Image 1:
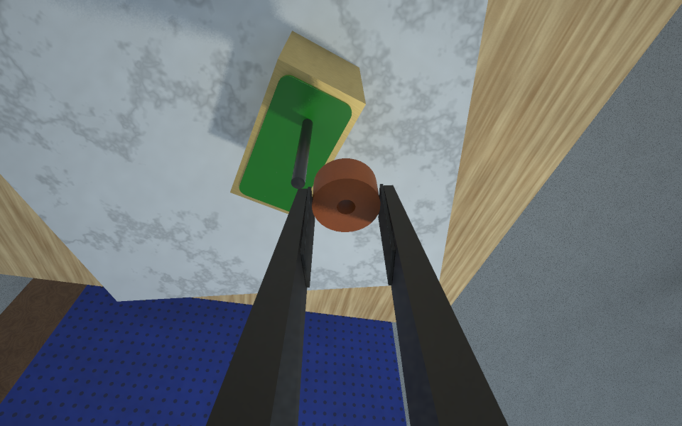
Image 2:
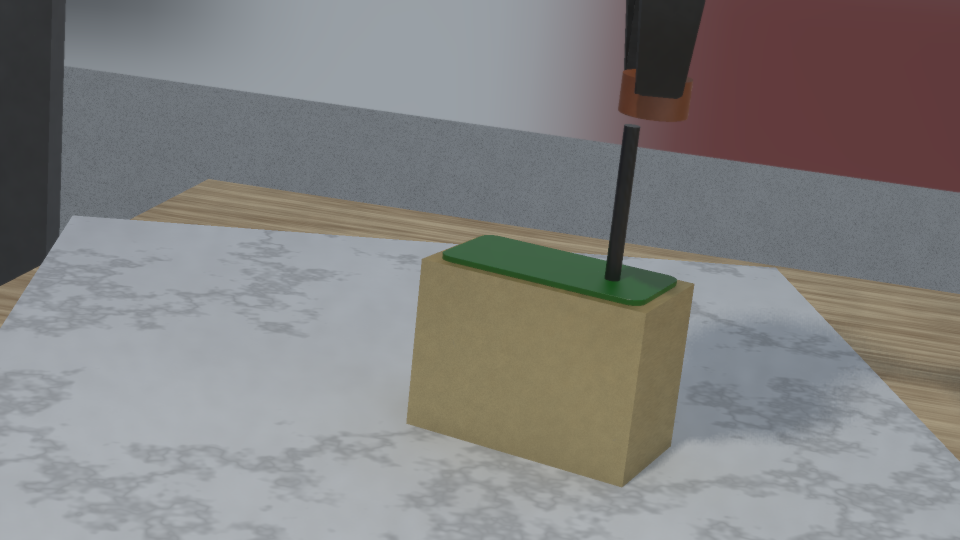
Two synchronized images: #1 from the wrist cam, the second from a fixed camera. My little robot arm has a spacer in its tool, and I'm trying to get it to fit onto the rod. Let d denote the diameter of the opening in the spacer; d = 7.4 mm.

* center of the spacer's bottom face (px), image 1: (345, 185)
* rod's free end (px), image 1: (298, 183)
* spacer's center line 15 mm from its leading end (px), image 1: (346, 207)
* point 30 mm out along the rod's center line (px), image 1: (291, 226)
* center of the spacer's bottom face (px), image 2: (652, 114)
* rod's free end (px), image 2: (632, 125)
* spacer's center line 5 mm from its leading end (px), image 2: (654, 101)
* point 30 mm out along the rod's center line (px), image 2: (641, 51)
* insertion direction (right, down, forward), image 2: [-0.10, 0.96, 0.28]
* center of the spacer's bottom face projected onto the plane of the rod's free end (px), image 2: (649, 137)
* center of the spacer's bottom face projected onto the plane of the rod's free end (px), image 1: (344, 174)

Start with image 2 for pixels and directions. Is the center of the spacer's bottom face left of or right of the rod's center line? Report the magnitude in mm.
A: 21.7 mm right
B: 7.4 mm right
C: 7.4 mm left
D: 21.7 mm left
B

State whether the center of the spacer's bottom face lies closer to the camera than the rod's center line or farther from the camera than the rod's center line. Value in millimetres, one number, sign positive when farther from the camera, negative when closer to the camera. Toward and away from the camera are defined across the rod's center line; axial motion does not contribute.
-20.8

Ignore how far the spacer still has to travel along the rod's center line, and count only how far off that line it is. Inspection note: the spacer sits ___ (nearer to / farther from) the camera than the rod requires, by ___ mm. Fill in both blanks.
Nearer to, 20.8 mm

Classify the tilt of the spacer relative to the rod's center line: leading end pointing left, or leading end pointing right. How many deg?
0°

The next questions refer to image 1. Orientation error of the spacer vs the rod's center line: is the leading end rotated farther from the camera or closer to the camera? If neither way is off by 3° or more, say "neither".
neither
